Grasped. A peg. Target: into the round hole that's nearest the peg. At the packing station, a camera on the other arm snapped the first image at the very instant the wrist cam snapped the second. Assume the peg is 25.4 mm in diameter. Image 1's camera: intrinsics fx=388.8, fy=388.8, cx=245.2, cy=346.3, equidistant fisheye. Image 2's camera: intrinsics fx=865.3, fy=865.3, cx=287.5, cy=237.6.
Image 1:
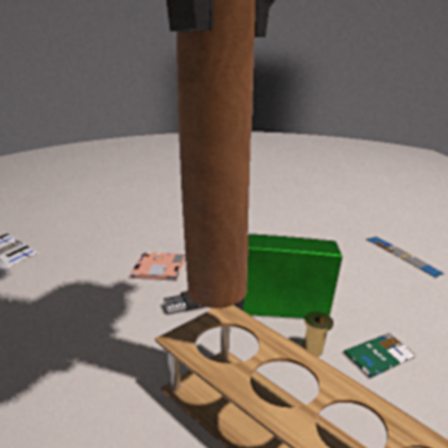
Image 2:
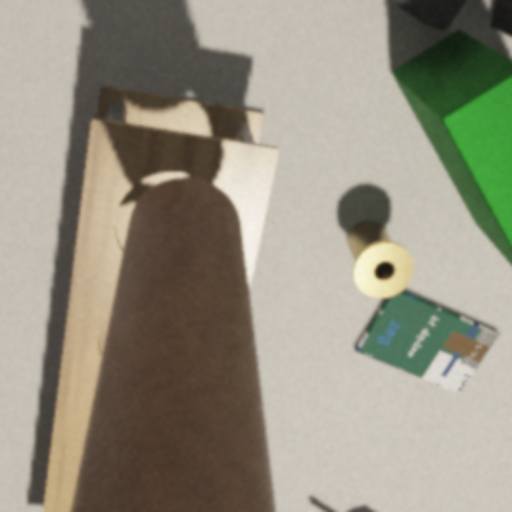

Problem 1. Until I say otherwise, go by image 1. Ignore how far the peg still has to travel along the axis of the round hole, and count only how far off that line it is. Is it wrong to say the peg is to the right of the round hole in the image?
Yes
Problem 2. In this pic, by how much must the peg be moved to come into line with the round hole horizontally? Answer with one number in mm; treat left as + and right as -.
-5.2 mm
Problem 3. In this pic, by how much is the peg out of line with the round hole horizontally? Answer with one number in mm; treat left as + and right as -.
+5.2 mm
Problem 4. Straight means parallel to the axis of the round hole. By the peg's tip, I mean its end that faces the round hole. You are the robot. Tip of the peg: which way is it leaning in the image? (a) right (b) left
a
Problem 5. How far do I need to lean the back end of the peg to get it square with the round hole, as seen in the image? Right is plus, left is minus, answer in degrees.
2°
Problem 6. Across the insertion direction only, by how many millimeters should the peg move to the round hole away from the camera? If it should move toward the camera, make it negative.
-7.3 mm
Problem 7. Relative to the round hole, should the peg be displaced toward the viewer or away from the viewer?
Toward the viewer
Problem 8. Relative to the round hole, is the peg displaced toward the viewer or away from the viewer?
Away from the viewer
